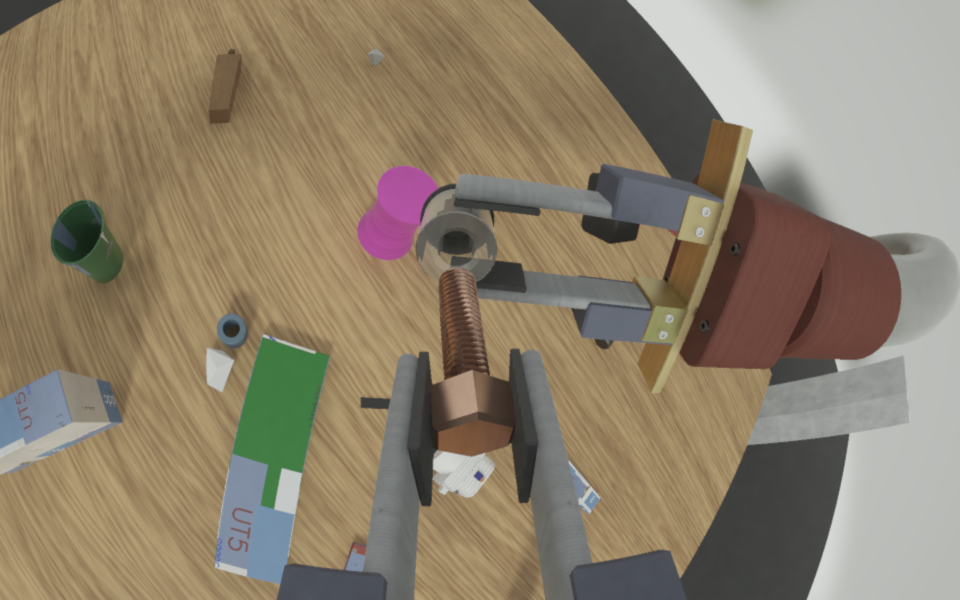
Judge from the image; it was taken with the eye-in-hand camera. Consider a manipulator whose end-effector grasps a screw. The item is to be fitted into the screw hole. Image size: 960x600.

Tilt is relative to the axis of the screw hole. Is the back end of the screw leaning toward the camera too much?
No

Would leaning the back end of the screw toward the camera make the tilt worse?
No

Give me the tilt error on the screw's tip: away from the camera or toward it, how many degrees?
Toward the camera, 13°

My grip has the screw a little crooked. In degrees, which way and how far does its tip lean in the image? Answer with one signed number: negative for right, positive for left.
5°

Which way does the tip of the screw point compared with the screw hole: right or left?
Left

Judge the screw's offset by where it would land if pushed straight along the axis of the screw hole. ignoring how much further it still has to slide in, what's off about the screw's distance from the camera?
it's too far
